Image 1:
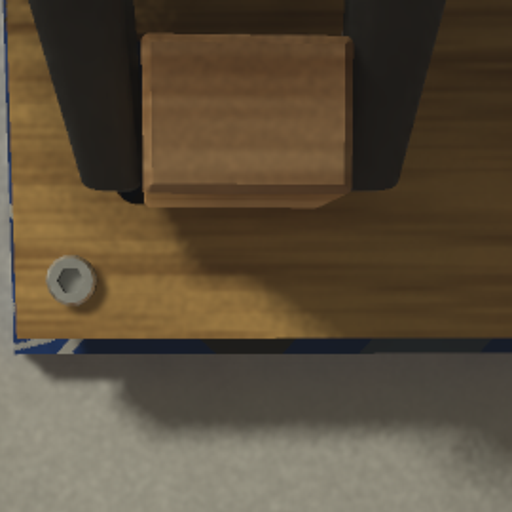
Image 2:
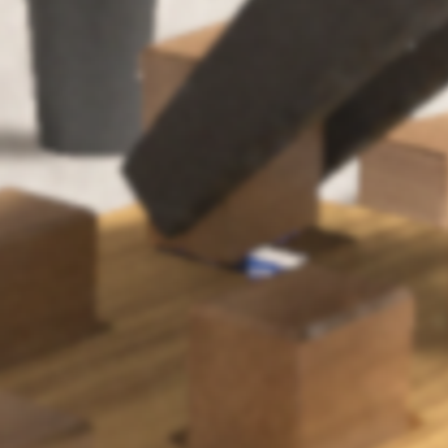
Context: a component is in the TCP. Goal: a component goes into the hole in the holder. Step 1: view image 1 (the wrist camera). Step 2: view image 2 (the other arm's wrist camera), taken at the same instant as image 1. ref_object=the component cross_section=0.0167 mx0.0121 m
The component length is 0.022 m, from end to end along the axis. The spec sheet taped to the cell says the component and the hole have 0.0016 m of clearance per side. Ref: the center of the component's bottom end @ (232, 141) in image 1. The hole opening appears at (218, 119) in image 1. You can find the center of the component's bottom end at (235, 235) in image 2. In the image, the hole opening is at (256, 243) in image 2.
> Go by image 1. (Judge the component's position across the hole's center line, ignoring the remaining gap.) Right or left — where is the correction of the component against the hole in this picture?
Left

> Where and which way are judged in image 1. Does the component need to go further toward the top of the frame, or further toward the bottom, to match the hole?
Further toward the top

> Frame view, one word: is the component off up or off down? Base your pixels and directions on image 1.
down

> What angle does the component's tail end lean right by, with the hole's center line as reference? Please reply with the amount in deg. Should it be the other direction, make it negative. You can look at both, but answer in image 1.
4.3

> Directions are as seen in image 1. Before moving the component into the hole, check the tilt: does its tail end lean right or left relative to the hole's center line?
Right

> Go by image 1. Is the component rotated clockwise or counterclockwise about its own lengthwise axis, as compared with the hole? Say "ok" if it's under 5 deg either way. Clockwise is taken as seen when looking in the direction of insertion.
ok
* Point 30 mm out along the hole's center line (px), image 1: (206, 76)
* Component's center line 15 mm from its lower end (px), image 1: (242, 123)
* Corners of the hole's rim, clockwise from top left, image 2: (145, 248), (257, 211), (365, 237), (256, 278)
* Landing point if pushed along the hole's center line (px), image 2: (235, 241)
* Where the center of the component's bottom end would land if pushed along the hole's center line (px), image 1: (232, 142)
